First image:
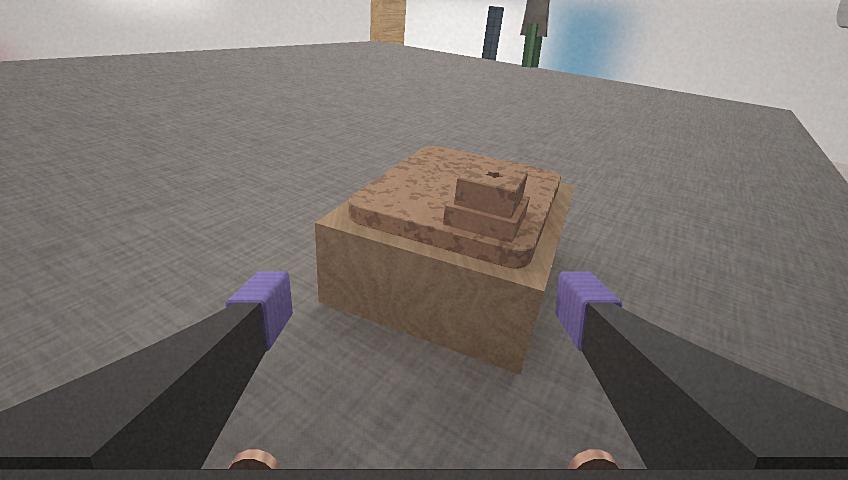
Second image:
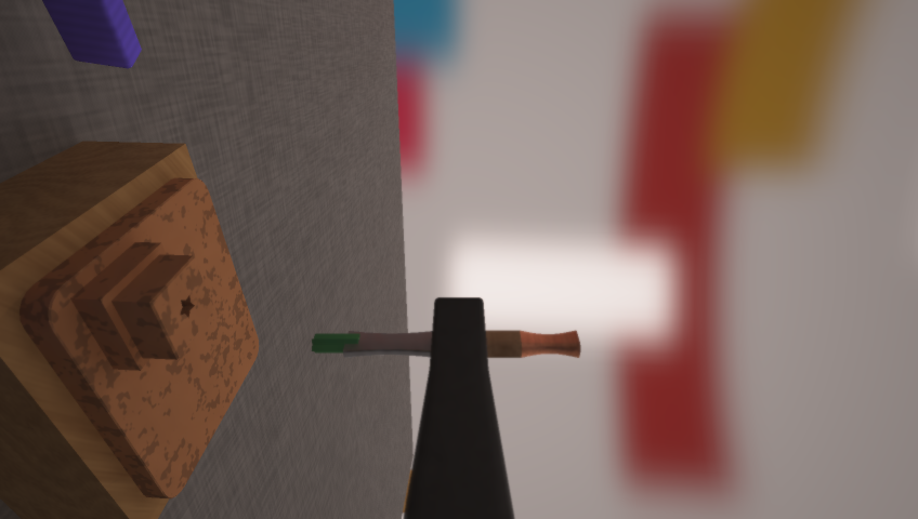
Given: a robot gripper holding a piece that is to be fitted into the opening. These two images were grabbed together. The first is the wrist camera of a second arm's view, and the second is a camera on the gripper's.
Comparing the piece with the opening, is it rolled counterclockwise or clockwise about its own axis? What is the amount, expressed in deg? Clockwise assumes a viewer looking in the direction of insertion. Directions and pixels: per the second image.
0 degrees
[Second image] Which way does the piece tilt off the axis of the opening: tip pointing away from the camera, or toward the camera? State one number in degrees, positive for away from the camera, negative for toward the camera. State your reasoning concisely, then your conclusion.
If it were straight, the piece would be seen about 71° from end-on
It's seen about 73° from end-on
Its back end leans 73 - 71 = 2° away from the camera, so its tip points toward the camera
Answer: -2
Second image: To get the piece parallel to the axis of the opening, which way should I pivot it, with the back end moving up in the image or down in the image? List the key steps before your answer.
Tip at [313, 343]
50 mm back along its center line: [526, 343]
If it were straight, that would be at [527, 353]
The difference has a component of 9.7 px up in the image
At about 4.36 px/mm, that's 9.7 / 4.36 = 2.2 mm
Its back end leans asin(2.2 / 50) = 3° that way, so its tip points down in the image
Answer: down
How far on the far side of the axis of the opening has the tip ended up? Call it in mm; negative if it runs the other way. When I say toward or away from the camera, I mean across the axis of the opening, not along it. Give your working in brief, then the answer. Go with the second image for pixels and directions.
The second image: tip at [313, 343], opening at [186, 306]
The first image: tip at [529, 66], opening at [494, 174]
Let g be the gap along the axis, d the offset away from the second image's camera, and s the offset downward in the second image
s ≈ 7.3 mm
In the second image it looks 26.8 mm out along the axis: 0.84 g + 0.54 d - 0.02 s = 26.8
In the first image it looks 4.2 mm across the axis (right is positive): -0.57 d + 0.82 s = 4.2
Solving: g = 30.1 mm, d = 3.1 mm
Answer: 3.1
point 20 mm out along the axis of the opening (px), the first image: [506, 106]
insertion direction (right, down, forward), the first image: [-0.09, 0.86, 0.50]
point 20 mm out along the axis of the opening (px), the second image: [270, 310]
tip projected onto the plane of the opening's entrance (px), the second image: [190, 338]
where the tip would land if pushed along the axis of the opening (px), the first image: [509, 169]
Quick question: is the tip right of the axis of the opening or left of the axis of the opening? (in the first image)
right
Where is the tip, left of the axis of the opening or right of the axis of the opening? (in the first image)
right
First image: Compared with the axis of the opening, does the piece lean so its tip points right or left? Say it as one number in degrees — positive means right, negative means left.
4
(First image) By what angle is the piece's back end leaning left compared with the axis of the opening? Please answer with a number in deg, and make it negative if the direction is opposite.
4
